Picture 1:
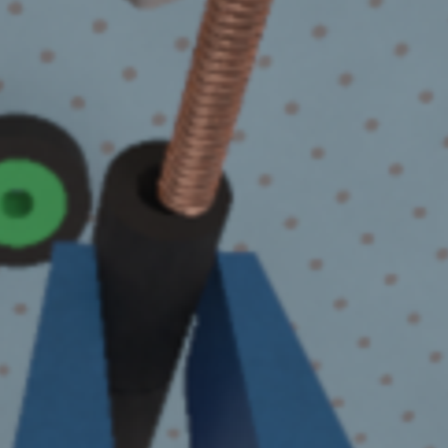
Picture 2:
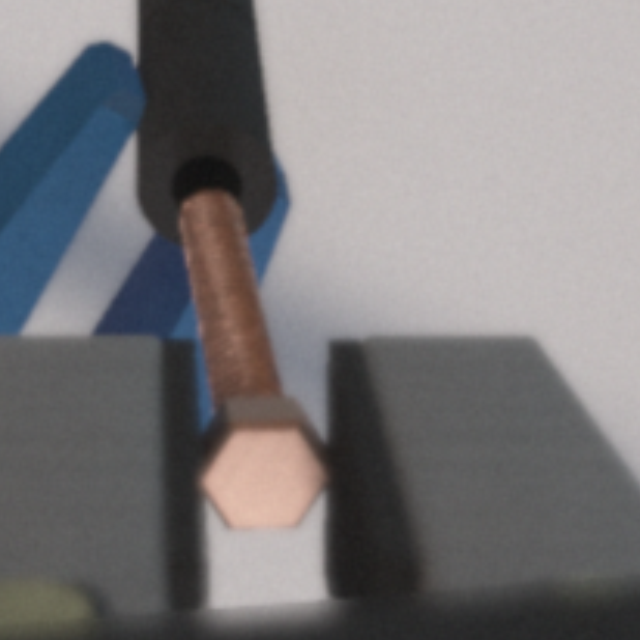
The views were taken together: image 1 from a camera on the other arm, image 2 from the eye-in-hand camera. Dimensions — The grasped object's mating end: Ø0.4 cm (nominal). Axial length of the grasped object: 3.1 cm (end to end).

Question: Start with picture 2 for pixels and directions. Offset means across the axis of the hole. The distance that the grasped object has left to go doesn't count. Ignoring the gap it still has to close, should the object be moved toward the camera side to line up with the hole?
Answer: Yes
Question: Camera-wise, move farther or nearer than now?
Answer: Nearer
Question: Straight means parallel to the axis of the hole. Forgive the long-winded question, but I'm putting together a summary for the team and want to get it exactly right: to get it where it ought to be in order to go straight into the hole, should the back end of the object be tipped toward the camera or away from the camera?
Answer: Away
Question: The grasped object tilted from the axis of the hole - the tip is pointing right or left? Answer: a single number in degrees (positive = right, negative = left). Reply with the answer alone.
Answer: -4
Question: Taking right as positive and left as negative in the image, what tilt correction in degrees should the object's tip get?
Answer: 4°
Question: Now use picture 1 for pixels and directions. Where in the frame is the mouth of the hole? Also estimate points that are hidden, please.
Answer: (167, 188)
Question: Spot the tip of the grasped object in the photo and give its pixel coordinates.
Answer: (185, 195)
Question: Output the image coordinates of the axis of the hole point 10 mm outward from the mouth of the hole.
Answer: (193, 94)
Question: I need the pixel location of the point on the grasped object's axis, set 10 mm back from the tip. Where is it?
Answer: (214, 90)
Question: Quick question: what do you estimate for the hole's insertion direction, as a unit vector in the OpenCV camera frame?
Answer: [-0.06, 0.63, 0.77]
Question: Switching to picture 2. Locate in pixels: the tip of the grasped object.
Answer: (210, 215)
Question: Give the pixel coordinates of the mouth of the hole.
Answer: (206, 187)
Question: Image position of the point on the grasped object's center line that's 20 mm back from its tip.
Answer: (242, 370)
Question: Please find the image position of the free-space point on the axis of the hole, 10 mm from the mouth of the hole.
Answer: (210, 266)
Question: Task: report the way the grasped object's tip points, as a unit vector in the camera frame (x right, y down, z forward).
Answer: [-0.06, -0.31, 0.95]
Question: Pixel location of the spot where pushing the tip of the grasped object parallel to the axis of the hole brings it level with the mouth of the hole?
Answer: (209, 208)
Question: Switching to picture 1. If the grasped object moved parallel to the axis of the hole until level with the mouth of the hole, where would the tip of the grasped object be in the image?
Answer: (182, 203)
